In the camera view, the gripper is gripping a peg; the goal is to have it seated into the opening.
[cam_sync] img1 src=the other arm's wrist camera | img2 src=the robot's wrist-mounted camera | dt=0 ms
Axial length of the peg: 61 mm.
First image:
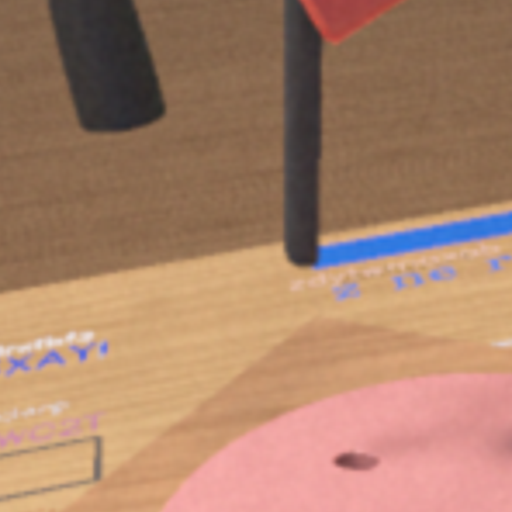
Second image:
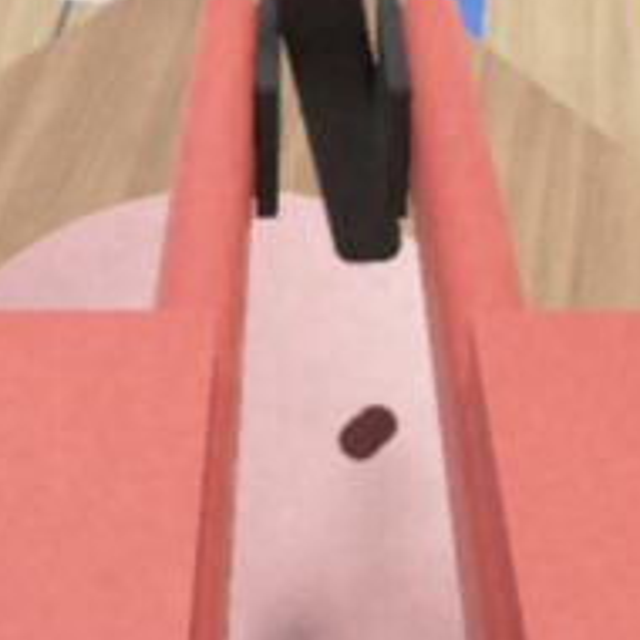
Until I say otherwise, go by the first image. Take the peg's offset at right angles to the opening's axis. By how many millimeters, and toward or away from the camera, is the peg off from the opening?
1.0 mm toward the camera.
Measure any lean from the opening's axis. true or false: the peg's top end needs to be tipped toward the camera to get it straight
false
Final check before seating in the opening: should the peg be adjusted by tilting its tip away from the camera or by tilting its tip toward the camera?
It should be adjusted by tilting its tip 5° toward the camera.
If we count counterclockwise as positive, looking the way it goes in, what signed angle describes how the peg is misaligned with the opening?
-42°
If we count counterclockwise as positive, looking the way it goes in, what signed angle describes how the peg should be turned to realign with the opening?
42°
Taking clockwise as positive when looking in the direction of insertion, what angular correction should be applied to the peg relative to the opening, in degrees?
-42°
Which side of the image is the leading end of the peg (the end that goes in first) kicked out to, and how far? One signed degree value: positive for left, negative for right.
12°
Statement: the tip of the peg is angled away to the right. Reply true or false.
false
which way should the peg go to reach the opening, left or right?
right
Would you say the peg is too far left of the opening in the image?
Yes
